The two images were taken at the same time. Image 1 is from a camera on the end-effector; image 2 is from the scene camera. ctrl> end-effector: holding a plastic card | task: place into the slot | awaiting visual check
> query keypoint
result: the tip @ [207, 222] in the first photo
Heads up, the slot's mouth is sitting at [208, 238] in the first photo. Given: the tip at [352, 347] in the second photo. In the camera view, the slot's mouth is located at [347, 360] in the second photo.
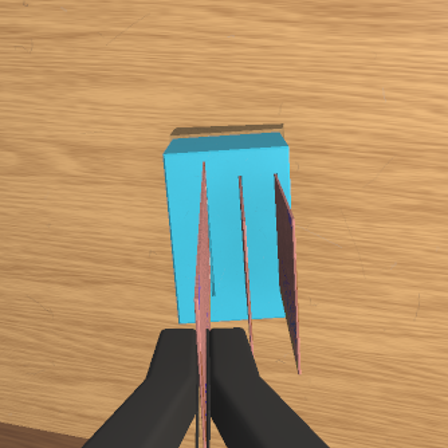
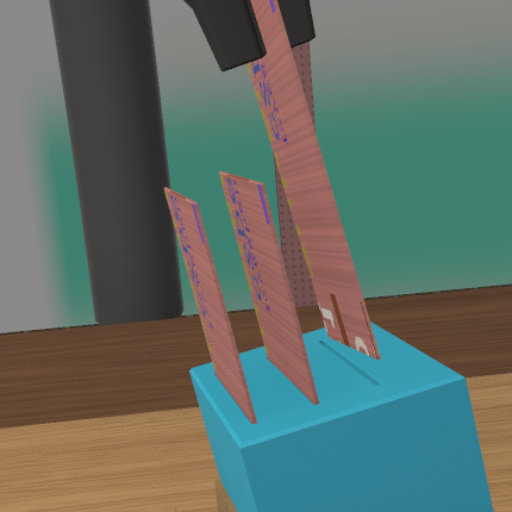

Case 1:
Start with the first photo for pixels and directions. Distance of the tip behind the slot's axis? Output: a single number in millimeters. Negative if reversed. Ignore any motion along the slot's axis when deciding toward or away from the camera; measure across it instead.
-9.8
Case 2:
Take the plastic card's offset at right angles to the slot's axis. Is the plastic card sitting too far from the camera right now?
No
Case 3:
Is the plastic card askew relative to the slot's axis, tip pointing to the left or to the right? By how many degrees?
left, 3 degrees
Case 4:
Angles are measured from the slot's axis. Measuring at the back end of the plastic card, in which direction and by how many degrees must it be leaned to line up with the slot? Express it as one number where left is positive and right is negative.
+3°
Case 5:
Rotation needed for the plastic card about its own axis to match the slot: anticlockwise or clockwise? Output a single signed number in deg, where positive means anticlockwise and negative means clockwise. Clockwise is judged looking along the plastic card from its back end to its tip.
2
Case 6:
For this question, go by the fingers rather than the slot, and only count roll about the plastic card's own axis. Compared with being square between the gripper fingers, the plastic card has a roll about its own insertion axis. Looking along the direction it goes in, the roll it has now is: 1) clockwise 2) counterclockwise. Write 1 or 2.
2
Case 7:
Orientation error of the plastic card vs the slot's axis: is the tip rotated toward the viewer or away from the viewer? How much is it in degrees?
toward, 6 degrees
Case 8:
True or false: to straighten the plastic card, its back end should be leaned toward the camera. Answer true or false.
true
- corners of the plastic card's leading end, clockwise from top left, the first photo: [203, 164], [205, 164], [210, 275], [208, 275]
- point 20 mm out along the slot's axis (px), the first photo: [206, 260]
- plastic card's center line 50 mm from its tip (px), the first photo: [204, 299]
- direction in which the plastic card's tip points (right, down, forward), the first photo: [-0.04, -0.29, 0.96]
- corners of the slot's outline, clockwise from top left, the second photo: [318, 341], [323, 340], [380, 382], [375, 384]
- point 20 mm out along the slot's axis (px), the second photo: [328, 285]
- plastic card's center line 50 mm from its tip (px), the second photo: [293, 146]
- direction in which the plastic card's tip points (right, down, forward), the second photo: [0.30, 0.93, 0.20]
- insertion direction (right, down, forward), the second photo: [0.26, 0.92, 0.30]
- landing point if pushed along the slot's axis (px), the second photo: [357, 369]
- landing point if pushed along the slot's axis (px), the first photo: [207, 217]
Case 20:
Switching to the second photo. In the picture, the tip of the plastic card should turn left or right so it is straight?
left
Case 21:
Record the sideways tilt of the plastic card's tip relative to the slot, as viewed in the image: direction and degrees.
Right, 3°
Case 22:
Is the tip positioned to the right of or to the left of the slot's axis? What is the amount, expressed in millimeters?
right, 2.0 mm
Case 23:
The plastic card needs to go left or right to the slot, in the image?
Left
